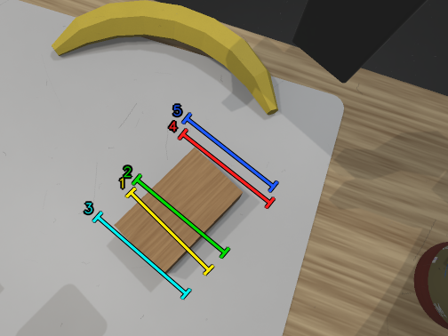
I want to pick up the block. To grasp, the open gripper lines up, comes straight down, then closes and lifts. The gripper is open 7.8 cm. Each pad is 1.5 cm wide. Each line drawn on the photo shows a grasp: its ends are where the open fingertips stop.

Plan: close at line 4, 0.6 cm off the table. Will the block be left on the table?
Yes.
